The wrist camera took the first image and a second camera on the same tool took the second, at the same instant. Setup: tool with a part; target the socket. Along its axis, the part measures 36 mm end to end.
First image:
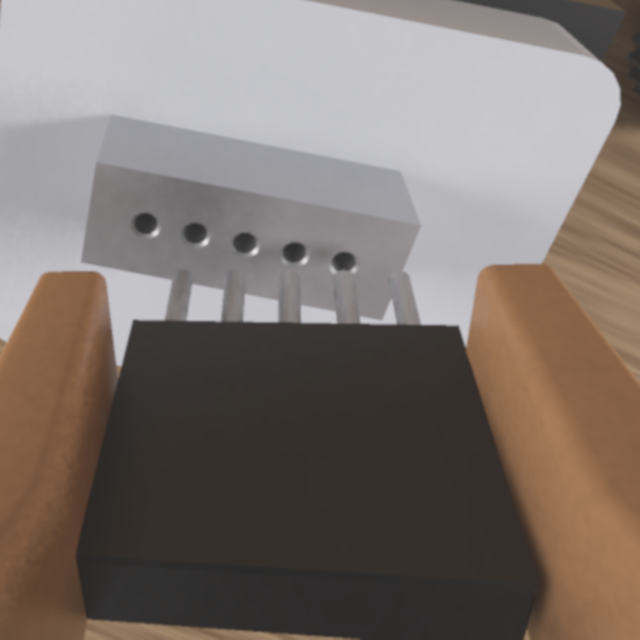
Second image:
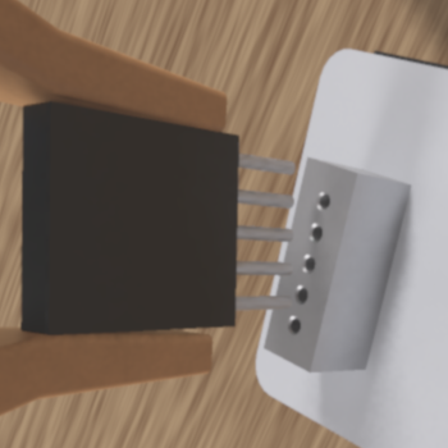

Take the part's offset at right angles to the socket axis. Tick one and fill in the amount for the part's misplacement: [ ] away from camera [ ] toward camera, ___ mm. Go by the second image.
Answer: Toward camera, 0.8 mm
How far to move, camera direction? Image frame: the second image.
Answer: 0.8 mm away from the camera.
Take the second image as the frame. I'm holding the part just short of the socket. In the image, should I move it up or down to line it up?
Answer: down
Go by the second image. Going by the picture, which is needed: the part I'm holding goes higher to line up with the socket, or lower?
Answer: lower
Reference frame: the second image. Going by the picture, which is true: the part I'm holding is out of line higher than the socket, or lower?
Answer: higher
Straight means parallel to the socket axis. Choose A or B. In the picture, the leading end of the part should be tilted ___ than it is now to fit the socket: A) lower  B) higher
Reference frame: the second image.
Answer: A
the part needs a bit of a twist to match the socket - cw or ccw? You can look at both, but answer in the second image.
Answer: cw
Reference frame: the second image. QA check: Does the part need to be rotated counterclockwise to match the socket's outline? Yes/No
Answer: No
